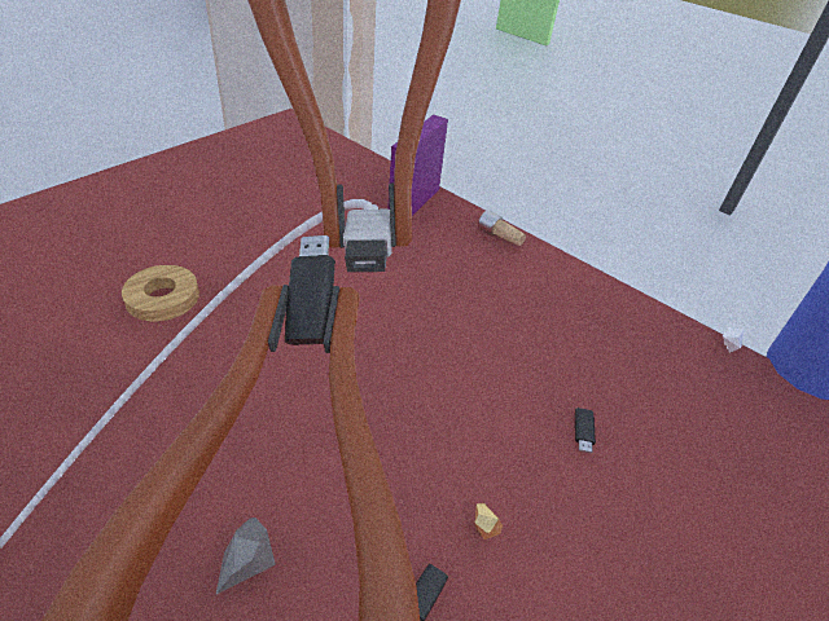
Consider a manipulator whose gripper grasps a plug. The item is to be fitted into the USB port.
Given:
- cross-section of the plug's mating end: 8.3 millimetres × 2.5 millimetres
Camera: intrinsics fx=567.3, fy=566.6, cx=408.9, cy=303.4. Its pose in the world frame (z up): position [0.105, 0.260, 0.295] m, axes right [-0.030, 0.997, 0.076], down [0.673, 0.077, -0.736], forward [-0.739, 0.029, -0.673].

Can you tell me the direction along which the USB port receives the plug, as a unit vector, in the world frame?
[-1.00, 0.00, 0.06]
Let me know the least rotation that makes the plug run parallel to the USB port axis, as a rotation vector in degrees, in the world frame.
[0, -22, -3]
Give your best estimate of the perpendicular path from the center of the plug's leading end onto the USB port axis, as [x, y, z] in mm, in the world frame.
[-1.1, 13.6, -19.1]
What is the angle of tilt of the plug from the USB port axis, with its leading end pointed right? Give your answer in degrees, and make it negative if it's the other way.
-6
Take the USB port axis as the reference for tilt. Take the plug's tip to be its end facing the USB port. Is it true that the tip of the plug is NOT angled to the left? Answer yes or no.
no
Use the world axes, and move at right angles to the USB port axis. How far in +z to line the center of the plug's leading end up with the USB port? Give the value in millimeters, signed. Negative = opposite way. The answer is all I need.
-19.1
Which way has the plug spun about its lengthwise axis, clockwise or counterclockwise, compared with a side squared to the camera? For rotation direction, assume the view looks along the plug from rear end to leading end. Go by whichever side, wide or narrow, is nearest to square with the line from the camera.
counterclockwise
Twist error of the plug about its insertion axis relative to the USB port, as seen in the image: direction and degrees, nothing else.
counterclockwise 6°
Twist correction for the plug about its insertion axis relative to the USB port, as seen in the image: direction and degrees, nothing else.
clockwise 6°
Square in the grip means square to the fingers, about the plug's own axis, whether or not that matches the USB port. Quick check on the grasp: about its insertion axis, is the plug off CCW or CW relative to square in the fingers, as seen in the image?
CCW
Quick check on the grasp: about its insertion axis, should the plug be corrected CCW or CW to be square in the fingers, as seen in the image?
CW
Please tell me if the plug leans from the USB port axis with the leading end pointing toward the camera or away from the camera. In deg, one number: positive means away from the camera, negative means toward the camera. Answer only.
-21
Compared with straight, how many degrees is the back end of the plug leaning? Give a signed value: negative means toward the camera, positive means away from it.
+21°
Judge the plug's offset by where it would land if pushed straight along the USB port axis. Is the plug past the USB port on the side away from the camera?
No
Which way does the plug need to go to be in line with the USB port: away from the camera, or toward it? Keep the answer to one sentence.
It needs to go away from the camera.
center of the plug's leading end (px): x=315, y=237
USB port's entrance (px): x=365, y=264
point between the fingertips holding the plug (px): x=312, y=289
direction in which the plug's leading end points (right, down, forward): [0.01, -0.93, 0.38]
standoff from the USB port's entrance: 11.6 mm
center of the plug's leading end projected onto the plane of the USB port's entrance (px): x=321, y=213
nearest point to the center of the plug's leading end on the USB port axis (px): x=361, y=289
